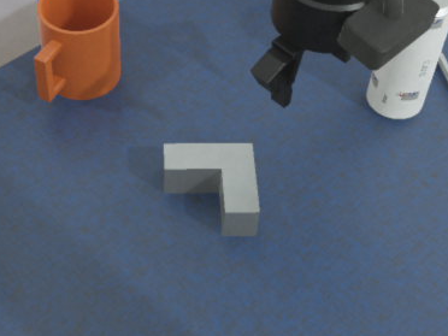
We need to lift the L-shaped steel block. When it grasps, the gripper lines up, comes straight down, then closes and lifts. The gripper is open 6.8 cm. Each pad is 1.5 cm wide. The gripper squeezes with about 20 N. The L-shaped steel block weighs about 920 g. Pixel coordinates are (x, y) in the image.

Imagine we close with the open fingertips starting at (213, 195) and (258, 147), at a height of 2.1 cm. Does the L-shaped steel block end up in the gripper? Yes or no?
Yes
